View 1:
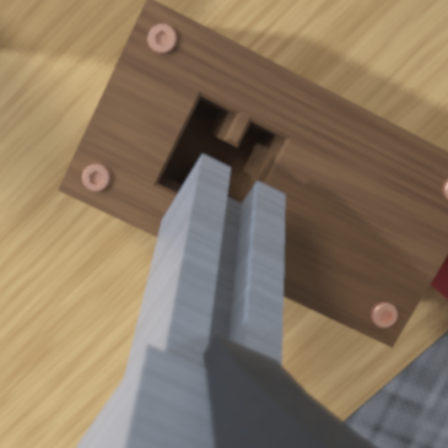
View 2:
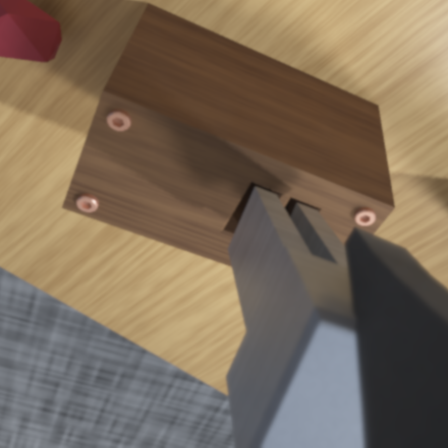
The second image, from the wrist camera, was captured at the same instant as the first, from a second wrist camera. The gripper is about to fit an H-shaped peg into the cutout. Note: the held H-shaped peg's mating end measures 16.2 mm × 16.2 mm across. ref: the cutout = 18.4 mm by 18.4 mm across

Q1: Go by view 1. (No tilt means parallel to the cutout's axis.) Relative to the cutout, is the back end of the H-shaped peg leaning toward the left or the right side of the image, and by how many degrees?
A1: Toward the left side, 12 degrees

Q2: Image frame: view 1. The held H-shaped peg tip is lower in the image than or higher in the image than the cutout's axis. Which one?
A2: lower

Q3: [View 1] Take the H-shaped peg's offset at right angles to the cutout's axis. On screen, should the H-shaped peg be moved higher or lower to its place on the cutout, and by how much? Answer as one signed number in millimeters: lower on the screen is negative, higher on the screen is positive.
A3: +6.7 mm

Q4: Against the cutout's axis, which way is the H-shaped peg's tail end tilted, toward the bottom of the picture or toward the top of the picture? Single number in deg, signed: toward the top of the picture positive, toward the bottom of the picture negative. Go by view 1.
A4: -25

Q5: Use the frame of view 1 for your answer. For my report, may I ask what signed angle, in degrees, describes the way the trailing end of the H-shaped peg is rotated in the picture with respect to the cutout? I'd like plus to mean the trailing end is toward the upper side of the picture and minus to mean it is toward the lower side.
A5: -25°
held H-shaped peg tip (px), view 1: (222, 205)
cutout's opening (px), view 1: (222, 161)
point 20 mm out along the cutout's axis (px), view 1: (240, 174)
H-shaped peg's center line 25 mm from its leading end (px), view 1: (209, 296)
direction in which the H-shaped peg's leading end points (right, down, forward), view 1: [0.17, -0.61, 0.77]
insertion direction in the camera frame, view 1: [-0.03, -0.23, 0.97]
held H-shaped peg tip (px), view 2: (272, 228)
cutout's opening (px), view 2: (269, 220)
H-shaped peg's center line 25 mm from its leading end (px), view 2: (291, 269)
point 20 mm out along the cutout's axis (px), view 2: (264, 280)
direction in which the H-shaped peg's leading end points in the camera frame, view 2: [-0.17, -0.21, 0.96]
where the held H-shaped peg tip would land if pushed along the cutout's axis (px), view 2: (274, 201)
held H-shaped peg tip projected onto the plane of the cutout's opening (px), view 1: (214, 196)

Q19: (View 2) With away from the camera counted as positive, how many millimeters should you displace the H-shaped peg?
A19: 6.8 mm
